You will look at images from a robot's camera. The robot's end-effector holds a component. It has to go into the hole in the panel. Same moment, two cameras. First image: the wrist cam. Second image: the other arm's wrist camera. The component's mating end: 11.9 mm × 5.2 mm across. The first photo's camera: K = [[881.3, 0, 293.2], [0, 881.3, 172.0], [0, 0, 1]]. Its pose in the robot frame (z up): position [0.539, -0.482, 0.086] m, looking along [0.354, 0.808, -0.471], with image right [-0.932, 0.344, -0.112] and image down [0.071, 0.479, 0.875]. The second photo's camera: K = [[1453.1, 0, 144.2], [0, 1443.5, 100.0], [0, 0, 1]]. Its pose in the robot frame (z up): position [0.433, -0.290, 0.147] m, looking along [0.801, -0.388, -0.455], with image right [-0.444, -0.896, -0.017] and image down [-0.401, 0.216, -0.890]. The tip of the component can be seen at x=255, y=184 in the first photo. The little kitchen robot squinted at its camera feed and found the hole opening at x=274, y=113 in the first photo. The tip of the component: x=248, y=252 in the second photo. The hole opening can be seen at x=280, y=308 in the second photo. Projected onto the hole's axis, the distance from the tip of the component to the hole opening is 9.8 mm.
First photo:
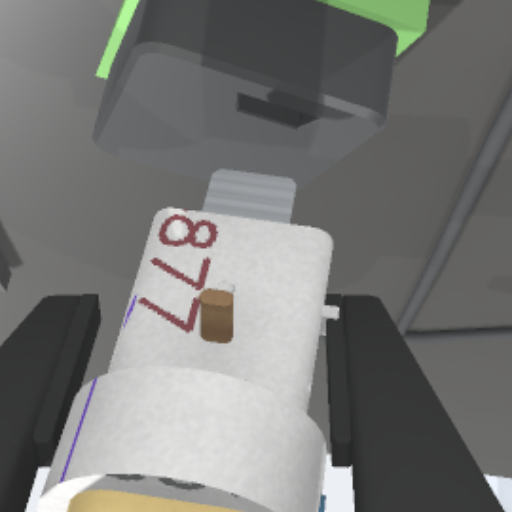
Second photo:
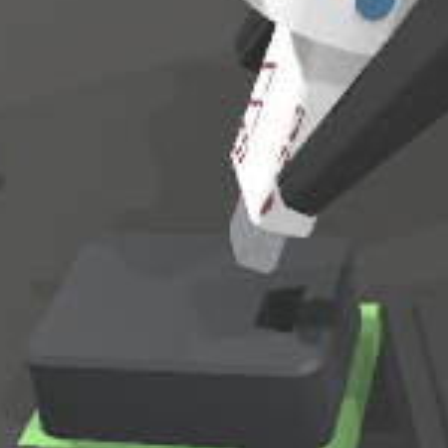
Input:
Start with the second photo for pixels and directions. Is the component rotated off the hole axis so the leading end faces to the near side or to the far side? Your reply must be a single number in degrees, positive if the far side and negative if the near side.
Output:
-1
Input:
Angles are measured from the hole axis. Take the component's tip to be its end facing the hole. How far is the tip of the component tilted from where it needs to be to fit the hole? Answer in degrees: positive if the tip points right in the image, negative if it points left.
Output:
-24°
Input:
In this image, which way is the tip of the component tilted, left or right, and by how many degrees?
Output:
Left, 24 degrees
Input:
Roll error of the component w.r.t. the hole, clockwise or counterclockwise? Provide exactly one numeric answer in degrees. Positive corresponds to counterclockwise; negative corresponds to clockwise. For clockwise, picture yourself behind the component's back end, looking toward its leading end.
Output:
21
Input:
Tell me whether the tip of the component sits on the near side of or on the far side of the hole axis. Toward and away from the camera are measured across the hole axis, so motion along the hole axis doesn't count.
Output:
Far side
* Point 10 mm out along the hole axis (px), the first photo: x=262, y=178
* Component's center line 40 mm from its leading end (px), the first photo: x=197, y=439
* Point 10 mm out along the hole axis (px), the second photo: x=272, y=251
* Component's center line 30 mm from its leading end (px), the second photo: x=311, y=72
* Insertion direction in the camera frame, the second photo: [0.15, 0.90, 0.42]
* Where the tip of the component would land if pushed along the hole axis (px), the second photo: x=255, y=308
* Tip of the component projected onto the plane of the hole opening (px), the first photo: x=267, y=122
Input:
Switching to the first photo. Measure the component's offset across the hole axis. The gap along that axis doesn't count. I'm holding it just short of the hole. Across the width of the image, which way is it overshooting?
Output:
To the left.
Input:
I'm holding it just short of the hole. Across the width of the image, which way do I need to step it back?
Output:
To the right.
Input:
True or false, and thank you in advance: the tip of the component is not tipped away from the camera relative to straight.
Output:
False
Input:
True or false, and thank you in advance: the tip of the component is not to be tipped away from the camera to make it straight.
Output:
True
